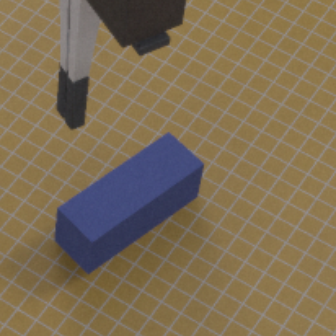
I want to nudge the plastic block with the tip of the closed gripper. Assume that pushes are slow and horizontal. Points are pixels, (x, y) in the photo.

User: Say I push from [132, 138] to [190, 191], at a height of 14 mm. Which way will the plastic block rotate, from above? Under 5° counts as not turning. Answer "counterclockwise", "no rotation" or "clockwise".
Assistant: clockwise
